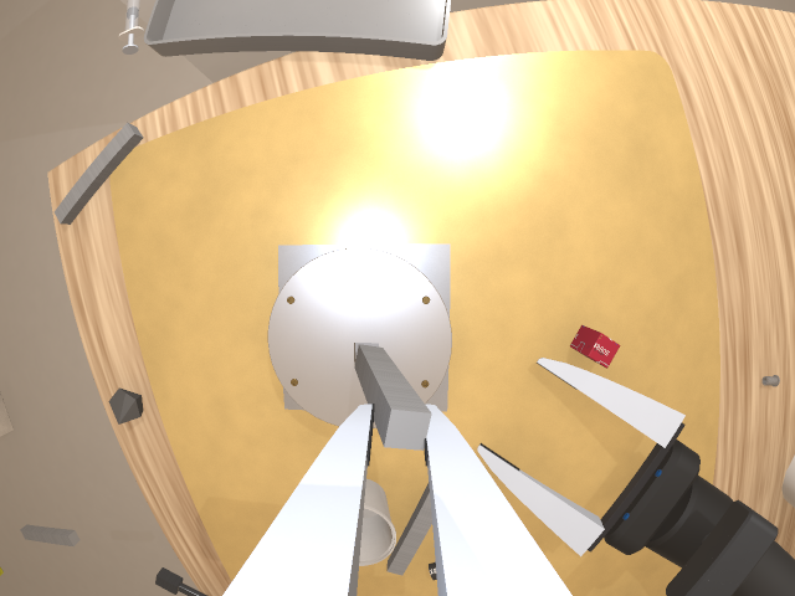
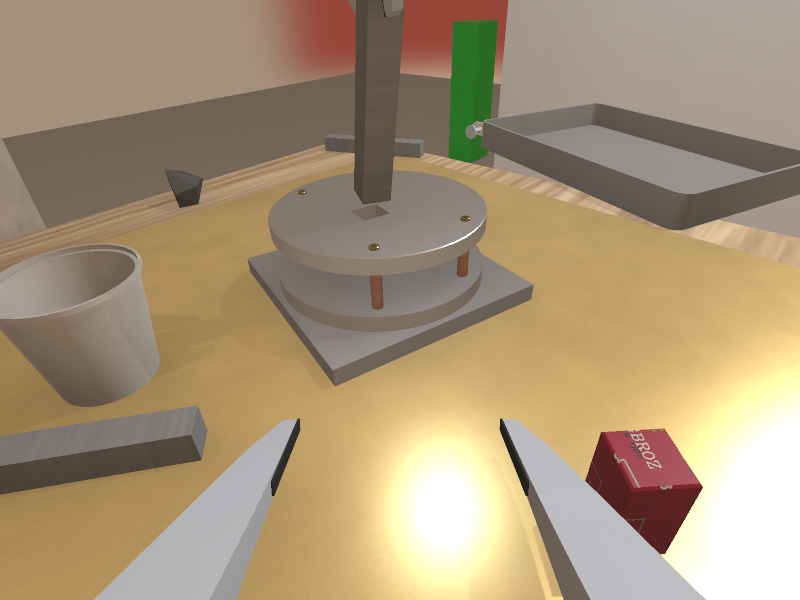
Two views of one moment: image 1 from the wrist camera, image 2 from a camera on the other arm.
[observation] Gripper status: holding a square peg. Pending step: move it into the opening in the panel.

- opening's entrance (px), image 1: [366, 355]
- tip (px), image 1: [368, 357]
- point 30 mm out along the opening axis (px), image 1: [361, 370]
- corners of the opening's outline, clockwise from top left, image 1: [353, 342], [378, 343], [378, 366], [354, 366]
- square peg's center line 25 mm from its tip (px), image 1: [375, 370]
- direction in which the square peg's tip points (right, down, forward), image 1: [-0.19, -0.10, 0.98]
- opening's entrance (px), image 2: [370, 212]
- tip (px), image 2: [372, 195]
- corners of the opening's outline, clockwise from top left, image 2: [350, 210], [375, 204], [390, 213], [364, 220]
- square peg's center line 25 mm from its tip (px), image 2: [374, 139]
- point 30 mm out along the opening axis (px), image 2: [365, 144]
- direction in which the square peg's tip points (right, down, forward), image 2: [-0.08, 0.72, 0.69]
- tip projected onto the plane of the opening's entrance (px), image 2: [373, 213]
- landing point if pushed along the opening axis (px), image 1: [369, 353]
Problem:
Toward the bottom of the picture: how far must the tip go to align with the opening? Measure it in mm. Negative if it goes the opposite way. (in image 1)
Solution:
1
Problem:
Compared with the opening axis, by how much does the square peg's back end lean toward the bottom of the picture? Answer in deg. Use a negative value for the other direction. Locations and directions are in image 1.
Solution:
0
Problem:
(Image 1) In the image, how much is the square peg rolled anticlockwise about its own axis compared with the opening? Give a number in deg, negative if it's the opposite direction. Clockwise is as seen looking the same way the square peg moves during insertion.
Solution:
-11
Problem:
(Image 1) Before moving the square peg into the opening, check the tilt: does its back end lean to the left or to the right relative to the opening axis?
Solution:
right
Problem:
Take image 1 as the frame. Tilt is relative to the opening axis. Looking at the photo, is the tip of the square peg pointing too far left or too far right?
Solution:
It's pointing too far left.
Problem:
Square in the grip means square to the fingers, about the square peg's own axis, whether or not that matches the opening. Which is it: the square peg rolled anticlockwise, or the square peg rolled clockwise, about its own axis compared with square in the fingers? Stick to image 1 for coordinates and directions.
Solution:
clockwise
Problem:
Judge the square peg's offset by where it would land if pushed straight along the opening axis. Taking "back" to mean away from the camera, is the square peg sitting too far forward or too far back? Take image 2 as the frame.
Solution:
too far forward
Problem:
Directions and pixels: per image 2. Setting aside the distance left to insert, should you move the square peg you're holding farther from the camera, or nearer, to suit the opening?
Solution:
Farther
